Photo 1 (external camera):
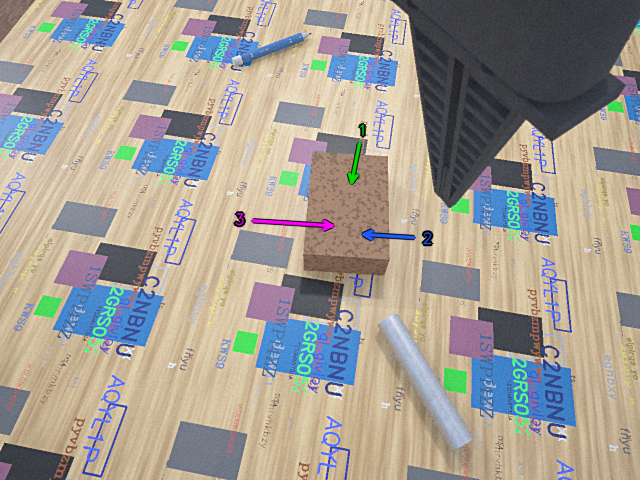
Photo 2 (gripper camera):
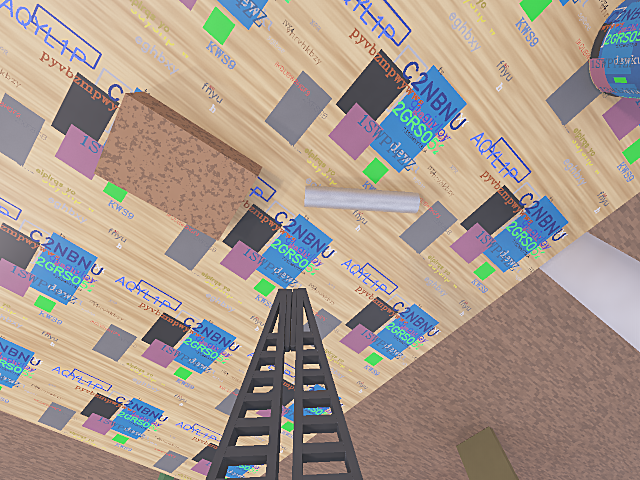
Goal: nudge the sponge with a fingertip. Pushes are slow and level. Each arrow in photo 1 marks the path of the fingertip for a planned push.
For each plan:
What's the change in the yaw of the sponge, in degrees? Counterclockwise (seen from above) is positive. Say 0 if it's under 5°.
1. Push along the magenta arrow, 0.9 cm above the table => 15
